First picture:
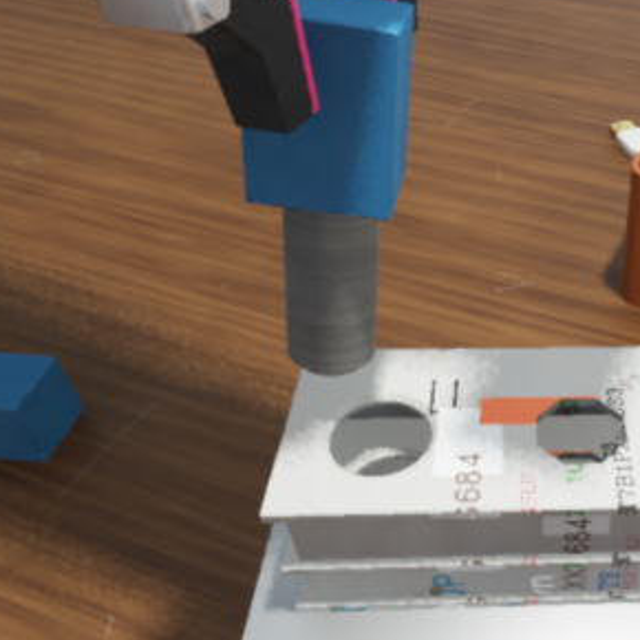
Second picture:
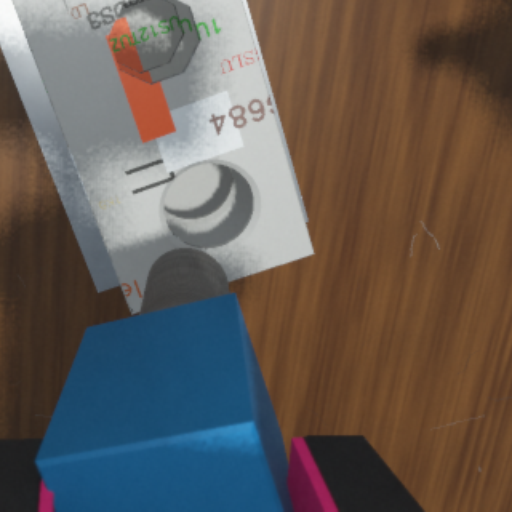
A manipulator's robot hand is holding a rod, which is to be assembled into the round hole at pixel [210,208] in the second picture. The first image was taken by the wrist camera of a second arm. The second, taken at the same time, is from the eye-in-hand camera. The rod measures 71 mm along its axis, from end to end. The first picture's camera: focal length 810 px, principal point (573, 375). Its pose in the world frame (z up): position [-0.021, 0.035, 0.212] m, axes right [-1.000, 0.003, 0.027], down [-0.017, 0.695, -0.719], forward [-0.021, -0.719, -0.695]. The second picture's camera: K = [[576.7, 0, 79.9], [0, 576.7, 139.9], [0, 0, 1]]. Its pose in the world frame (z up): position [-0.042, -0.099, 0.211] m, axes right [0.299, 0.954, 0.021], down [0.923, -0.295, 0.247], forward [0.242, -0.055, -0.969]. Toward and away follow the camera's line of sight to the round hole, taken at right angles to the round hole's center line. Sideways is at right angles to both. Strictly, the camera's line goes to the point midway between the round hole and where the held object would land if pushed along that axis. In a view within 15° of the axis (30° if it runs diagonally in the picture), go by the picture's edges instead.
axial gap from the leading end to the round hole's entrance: 12 mm
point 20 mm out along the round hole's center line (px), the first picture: (365, 365)
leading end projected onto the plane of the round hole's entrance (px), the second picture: (177, 259)
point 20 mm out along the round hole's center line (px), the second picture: (233, 243)
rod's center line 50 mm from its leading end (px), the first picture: (331, 127)
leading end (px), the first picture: (331, 357)
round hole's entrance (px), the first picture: (379, 433)
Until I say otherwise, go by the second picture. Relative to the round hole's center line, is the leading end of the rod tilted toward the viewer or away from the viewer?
away
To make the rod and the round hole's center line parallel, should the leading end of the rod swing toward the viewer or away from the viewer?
toward
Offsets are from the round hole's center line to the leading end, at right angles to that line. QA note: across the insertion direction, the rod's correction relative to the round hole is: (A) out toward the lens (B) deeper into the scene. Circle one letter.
A
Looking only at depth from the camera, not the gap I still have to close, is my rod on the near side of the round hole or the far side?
It's on the far side.
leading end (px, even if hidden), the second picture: (187, 282)
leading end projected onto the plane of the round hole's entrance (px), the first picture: (341, 396)
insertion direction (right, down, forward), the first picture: [-0.03, 0.72, 0.69]
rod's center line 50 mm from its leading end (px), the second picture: (180, 423)
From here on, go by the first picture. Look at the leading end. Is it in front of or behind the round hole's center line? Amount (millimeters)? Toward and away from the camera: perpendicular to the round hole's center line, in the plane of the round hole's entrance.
behind, 14 mm
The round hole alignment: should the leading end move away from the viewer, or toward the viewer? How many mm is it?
toward, 14 mm
